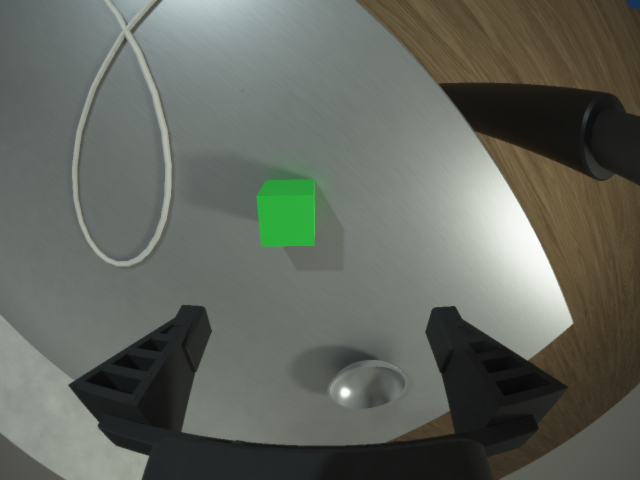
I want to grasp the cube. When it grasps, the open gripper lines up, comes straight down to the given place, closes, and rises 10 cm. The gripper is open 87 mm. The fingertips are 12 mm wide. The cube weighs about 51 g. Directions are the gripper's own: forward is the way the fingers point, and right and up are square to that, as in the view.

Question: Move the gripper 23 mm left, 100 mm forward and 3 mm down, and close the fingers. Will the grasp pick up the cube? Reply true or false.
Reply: false
